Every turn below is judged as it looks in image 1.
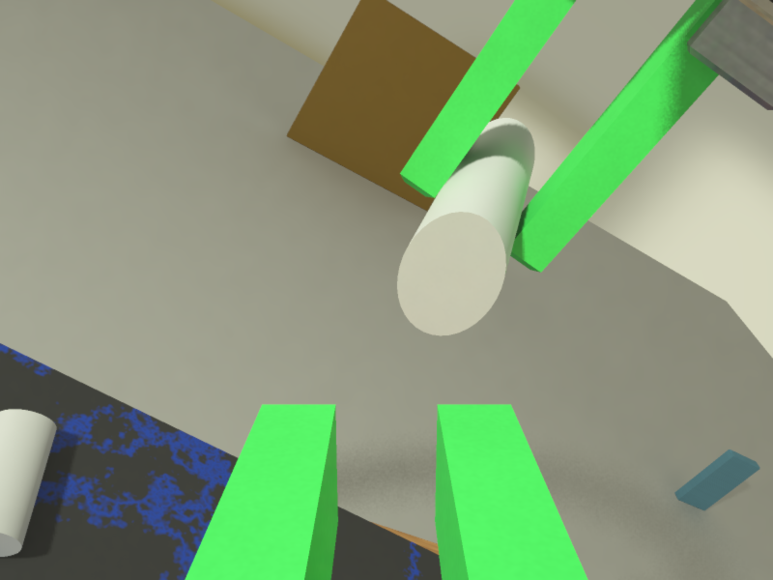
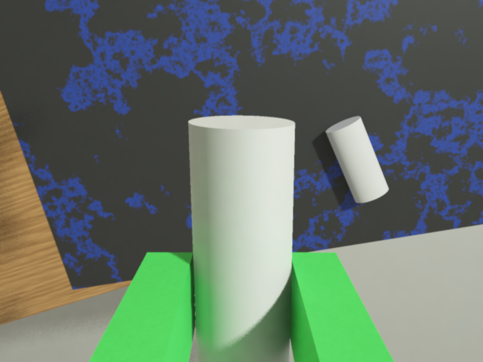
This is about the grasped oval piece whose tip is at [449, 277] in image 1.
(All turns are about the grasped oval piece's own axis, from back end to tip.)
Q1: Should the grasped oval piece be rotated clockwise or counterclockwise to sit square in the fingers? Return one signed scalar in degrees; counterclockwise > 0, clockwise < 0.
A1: -12
